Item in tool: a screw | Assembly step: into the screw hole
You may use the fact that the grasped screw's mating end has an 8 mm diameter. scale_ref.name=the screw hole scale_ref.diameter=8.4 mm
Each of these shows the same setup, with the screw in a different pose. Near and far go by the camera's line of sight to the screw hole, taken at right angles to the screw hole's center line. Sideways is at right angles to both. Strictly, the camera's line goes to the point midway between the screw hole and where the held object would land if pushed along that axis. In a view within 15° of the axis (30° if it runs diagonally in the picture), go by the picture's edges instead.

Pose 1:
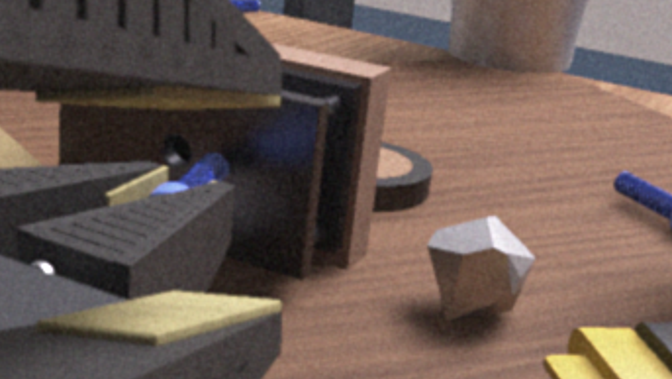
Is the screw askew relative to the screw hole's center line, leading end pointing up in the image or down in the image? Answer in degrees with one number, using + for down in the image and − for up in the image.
-8
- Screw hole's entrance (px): (176, 151)

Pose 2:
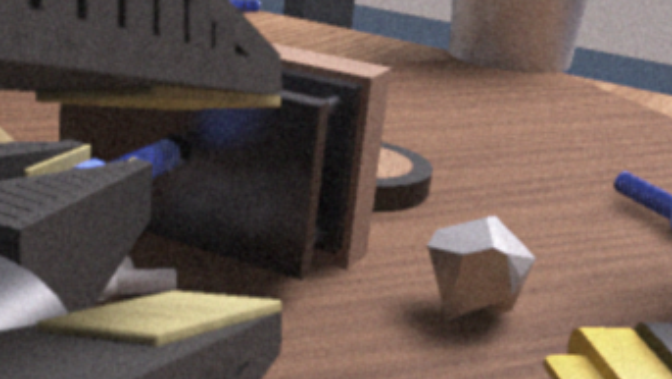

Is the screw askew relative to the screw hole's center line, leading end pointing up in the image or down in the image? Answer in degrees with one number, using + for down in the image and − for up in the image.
0
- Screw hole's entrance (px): (176, 151)

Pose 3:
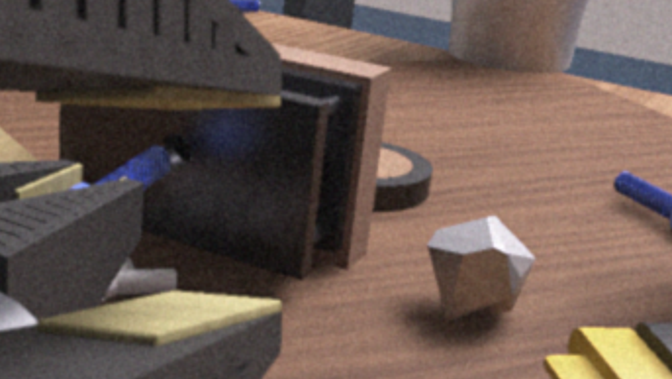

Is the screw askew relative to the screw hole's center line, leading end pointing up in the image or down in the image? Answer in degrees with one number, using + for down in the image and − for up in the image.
-6
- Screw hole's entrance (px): (176, 151)

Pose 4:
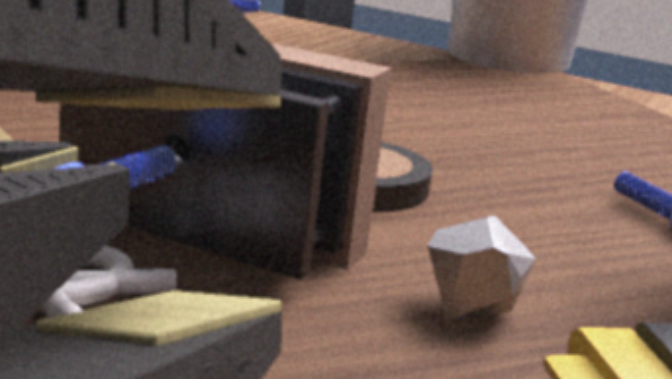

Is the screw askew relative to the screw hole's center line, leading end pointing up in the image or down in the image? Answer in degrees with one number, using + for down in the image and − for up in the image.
+5
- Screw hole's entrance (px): (176, 151)

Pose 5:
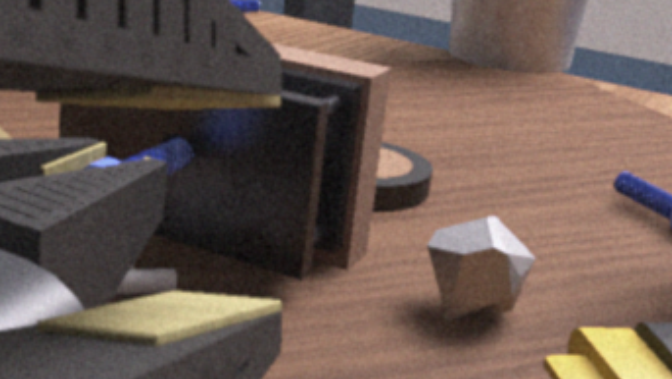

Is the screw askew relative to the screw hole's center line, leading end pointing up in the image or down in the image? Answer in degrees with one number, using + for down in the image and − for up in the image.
0
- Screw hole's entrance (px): (176, 151)

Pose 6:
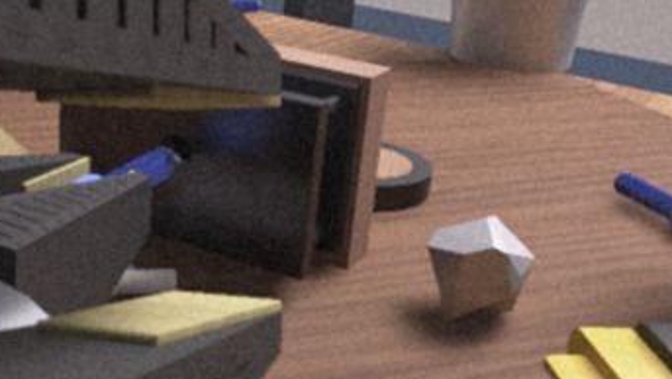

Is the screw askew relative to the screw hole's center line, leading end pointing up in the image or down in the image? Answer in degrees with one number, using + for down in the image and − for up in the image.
-3
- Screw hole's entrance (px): (176, 151)

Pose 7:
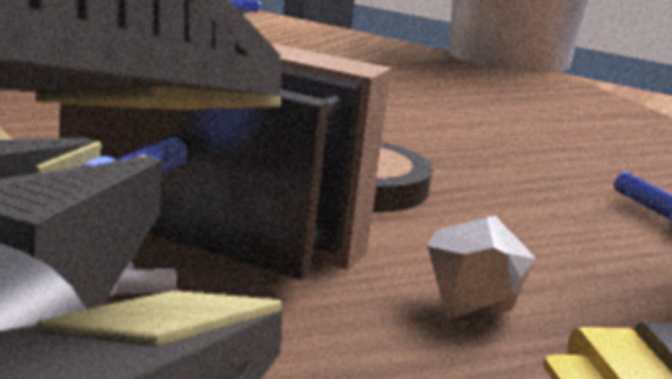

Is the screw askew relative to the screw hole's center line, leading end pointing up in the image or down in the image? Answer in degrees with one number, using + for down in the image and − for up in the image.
0
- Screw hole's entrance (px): (176, 151)
